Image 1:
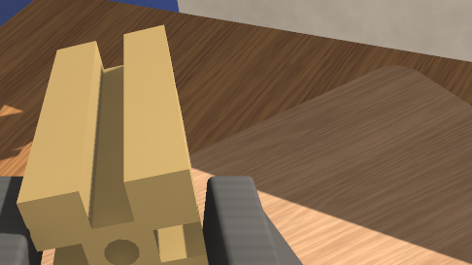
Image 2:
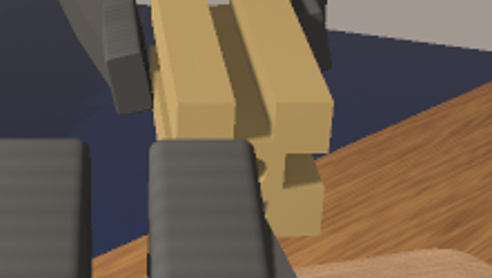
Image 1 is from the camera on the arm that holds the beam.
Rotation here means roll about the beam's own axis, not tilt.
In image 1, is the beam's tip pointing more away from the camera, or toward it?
away

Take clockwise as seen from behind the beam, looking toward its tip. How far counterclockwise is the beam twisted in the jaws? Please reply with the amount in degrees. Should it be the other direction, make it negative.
13.4

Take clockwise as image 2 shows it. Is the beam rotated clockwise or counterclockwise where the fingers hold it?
clockwise

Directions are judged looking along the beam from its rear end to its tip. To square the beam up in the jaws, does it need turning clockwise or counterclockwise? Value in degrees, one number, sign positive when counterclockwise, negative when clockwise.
-13.4
